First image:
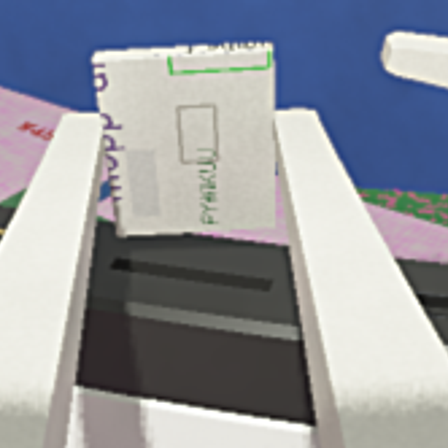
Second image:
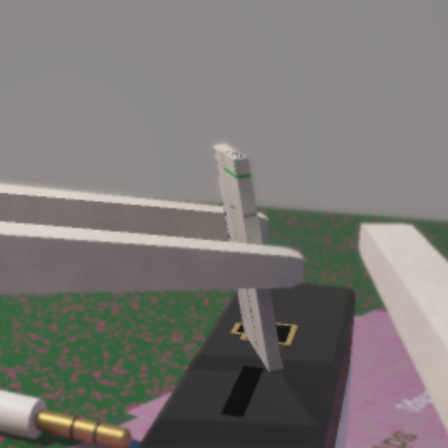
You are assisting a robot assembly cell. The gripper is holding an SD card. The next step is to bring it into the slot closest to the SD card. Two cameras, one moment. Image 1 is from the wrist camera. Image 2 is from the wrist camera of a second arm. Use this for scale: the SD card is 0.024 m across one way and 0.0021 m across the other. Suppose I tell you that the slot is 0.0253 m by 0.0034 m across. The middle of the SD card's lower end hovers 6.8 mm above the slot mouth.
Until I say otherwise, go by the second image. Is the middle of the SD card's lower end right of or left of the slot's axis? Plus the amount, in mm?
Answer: 3 mm right
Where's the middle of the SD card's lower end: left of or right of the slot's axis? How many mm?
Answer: 3 mm right
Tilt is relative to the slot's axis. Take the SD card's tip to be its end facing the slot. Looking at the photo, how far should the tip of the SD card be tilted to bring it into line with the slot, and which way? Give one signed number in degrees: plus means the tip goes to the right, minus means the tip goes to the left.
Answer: -13°
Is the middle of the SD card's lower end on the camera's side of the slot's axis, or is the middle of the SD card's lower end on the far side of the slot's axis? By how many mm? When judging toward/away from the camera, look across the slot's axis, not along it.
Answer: 1 mm to the camera's side
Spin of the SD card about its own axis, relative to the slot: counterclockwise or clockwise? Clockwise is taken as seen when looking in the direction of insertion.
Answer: counterclockwise
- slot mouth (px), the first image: (190, 274)
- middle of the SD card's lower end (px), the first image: (196, 228)
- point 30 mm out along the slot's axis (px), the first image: (187, 92)
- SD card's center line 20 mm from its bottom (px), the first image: (188, 122)
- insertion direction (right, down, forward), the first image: [0.02, 0.94, 0.35]
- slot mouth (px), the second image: (243, 389)
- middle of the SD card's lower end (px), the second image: (262, 351)
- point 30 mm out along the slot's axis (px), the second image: (256, 203)
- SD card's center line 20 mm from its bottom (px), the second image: (242, 226)
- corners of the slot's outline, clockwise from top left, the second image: (243, 365), (263, 368), (243, 417), (220, 414)
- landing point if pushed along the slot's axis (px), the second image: (259, 392)
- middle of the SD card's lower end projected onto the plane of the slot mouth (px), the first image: (196, 266)
